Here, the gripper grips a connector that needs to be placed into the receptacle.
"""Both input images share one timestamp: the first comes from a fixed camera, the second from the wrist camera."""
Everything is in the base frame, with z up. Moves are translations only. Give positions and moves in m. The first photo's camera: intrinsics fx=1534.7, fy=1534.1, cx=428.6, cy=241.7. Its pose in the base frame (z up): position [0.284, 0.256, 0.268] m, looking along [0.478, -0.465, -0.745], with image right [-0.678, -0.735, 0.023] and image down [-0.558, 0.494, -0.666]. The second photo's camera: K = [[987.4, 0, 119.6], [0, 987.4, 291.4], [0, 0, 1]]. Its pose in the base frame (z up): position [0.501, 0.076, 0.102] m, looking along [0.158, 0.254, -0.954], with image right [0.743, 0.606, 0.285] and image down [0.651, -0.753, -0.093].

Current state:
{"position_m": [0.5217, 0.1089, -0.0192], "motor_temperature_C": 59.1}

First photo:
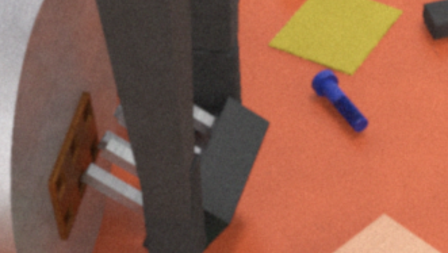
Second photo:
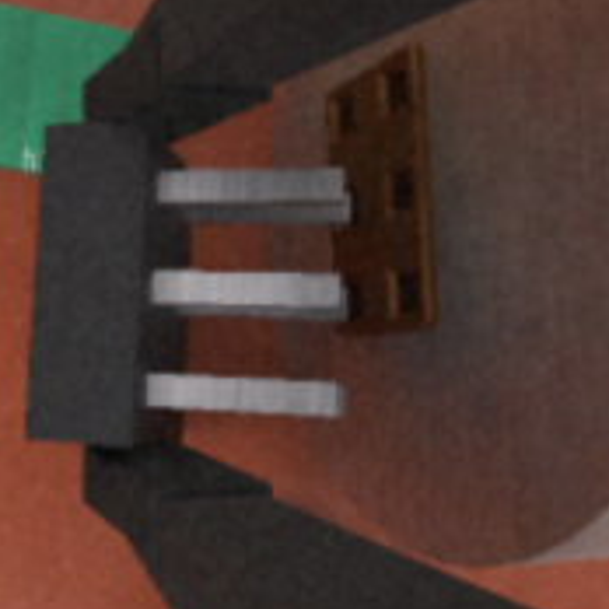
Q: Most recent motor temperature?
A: 59.1 C

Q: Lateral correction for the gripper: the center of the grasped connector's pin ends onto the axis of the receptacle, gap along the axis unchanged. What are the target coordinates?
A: [0.5135, 0.1184, -0.0215]
